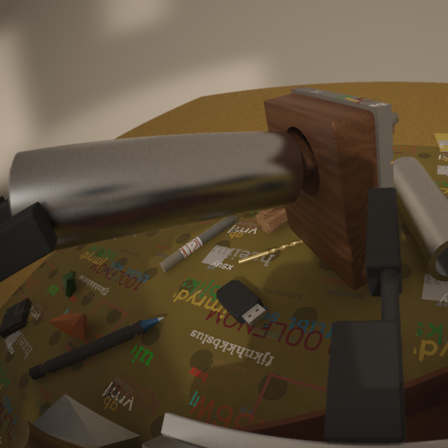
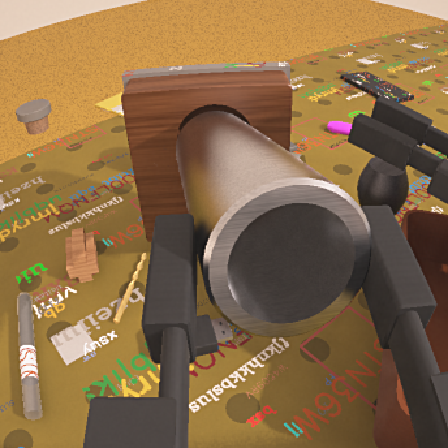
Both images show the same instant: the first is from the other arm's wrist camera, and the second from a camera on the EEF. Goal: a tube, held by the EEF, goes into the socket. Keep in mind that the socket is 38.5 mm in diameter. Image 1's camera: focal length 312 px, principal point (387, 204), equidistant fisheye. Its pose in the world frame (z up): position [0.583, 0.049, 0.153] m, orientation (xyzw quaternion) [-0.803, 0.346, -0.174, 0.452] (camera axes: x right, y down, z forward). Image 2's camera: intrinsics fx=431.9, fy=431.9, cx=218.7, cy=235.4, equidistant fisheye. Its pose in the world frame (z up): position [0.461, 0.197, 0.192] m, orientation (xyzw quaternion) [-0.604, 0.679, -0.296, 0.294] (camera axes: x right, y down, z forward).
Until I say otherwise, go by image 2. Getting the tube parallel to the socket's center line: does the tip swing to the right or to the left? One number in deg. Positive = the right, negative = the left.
7
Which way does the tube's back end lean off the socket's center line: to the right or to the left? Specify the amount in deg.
right, 7 deg
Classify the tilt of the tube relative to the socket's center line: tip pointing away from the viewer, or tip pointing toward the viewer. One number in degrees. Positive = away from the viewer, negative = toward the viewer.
18
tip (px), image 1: (281, 168)
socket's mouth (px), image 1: (300, 162)
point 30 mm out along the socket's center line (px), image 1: (248, 181)
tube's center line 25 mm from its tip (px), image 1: (237, 173)
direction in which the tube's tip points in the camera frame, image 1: [0.63, -0.14, 0.76]
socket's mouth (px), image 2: (215, 139)
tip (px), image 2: (215, 150)
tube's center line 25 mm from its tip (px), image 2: (223, 161)
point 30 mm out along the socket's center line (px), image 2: (216, 170)
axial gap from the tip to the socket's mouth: 0.0112 m
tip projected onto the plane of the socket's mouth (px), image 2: (215, 139)
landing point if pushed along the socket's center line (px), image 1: (300, 162)
